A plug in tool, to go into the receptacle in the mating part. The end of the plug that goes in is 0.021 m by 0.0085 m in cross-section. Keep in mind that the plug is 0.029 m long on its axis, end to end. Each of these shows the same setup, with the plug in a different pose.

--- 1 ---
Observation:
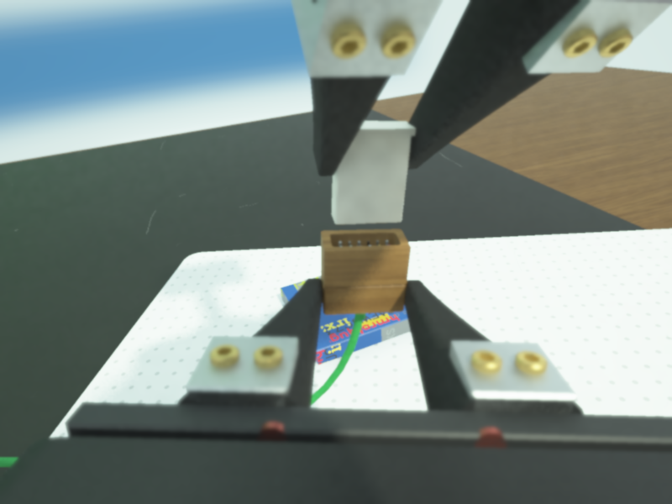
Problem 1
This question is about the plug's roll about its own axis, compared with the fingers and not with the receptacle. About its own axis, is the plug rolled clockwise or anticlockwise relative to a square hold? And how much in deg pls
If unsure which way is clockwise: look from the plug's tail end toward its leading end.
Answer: clockwise, 8.6°

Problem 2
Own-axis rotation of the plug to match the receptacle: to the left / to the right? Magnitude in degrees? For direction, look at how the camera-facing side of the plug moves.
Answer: left, 3.1°
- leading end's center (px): (366, 218)

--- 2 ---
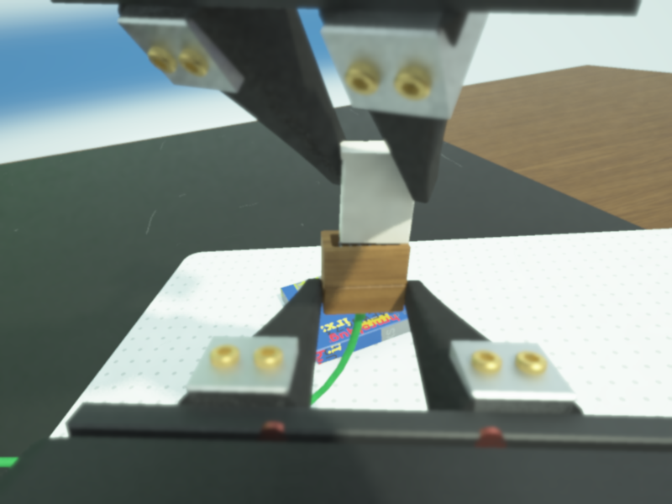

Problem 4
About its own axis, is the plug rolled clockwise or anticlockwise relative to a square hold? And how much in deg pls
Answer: anticlockwise, 31.5°

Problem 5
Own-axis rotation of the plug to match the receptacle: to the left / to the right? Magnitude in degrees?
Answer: right, 3.3°
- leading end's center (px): (373, 236)

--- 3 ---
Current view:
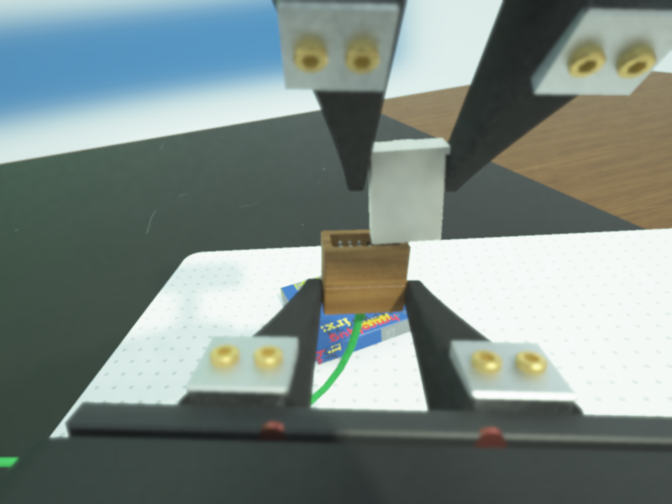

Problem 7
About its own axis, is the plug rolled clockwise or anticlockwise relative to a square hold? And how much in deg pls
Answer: 0.0°

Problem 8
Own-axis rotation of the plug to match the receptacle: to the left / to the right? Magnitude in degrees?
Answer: right, 4.3°
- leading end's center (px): (404, 236)

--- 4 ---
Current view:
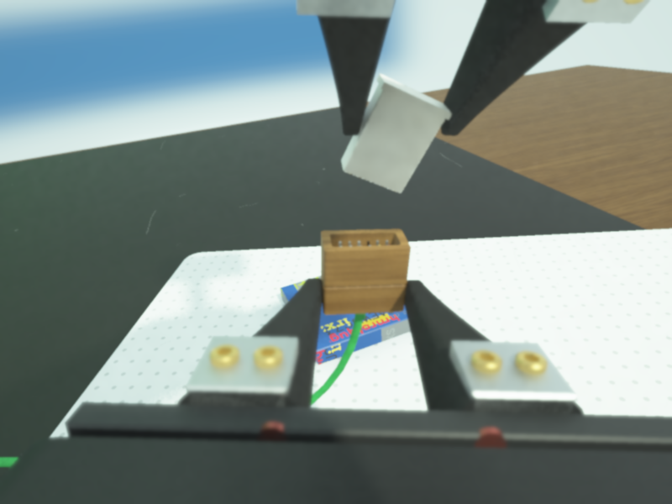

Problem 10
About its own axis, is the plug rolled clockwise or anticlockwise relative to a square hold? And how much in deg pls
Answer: clockwise, 1.6°

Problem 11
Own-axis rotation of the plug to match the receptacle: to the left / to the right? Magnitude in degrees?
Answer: right, 0.7°
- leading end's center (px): (370, 177)

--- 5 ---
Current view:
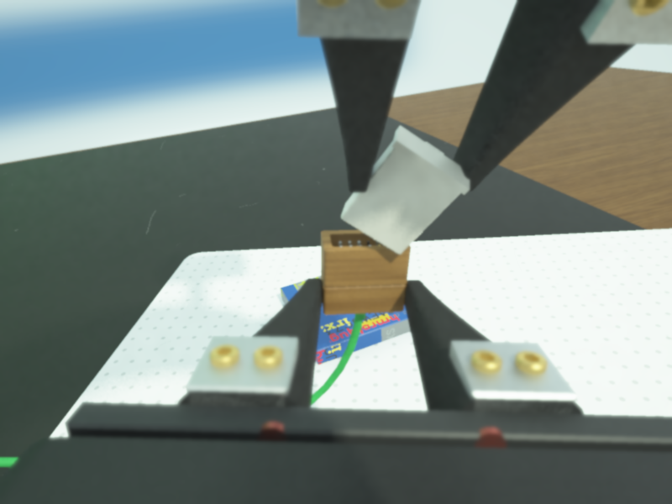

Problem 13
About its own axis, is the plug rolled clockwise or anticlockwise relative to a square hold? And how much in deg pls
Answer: clockwise, 19.8°

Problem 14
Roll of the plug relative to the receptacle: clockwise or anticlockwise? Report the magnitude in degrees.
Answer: clockwise, 14.9°
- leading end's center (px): (372, 228)

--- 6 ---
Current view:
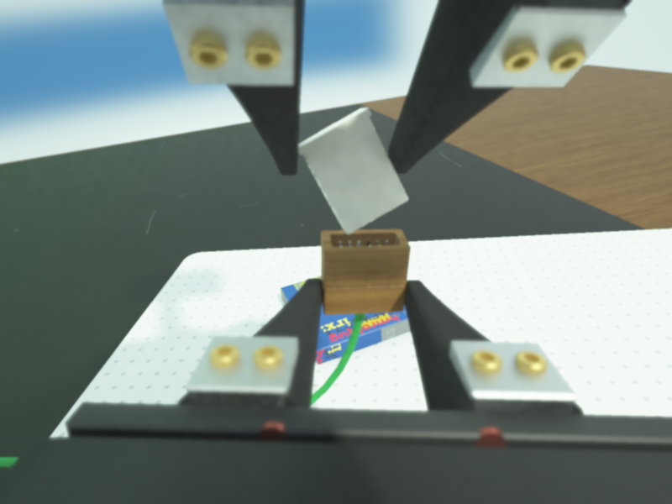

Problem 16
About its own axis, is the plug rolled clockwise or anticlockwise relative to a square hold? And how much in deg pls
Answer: anticlockwise, 3.5°

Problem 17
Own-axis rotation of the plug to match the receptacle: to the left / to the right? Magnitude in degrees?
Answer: left, 6.5°
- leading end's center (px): (375, 214)

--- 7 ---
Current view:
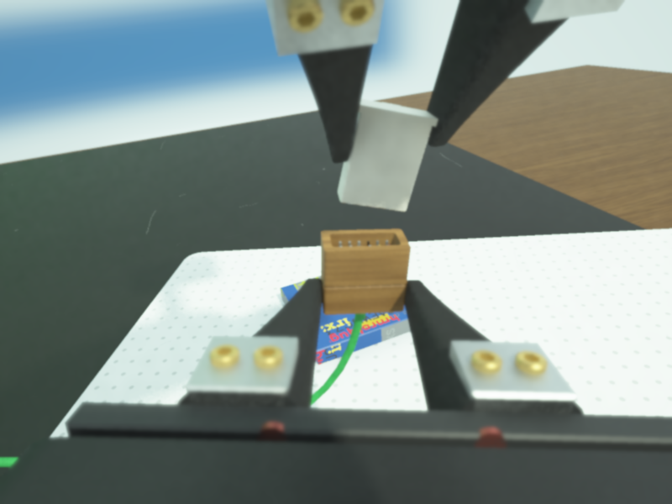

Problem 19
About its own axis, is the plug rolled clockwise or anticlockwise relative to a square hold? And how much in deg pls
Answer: clockwise, 5.8°

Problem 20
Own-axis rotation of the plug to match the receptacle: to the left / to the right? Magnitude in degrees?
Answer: left, 0.5°
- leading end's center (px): (371, 201)

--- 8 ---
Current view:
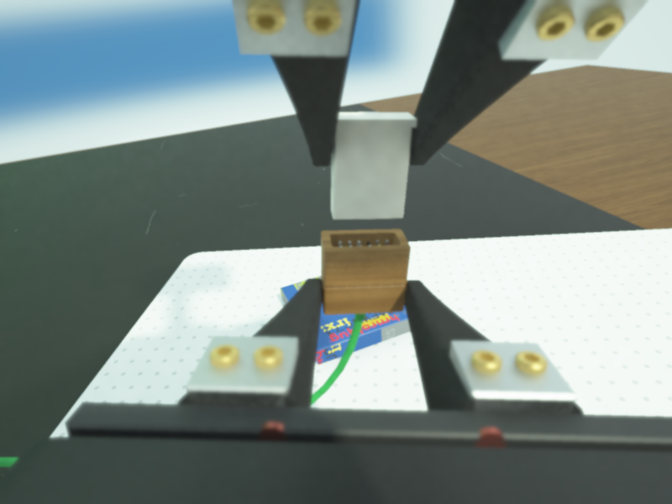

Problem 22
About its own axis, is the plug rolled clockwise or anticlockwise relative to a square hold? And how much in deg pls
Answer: 0.0°

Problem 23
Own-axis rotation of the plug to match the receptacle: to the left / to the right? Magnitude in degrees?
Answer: 0.0°
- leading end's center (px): (366, 213)
